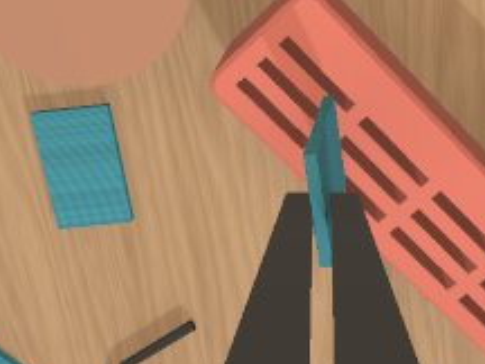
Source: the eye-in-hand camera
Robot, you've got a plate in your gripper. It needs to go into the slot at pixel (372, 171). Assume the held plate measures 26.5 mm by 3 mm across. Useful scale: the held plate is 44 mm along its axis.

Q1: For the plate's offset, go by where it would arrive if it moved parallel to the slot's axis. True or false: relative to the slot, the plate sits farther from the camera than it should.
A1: False

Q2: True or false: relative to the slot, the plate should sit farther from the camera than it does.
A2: True

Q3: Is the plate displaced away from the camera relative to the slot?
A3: No

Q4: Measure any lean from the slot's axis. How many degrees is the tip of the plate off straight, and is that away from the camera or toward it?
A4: 2.2°, away from the camera

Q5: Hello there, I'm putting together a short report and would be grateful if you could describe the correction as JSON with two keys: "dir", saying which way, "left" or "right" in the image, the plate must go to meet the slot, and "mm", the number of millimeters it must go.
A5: {"dir": "right", "mm": 9.6}

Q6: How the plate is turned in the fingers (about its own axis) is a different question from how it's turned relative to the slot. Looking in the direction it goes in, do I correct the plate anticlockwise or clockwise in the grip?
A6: clockwise

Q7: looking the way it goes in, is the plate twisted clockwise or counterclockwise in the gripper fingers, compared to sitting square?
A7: counterclockwise

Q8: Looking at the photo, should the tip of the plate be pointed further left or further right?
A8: It should be pointed further left.

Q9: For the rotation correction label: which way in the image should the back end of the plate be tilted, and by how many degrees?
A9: Right, 5.6°

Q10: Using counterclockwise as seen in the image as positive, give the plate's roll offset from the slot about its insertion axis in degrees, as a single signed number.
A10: -35.7

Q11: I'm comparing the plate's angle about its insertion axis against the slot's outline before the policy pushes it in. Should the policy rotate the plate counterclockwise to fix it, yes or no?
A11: Yes.

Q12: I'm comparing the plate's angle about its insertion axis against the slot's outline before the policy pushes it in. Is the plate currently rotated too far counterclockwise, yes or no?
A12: No.
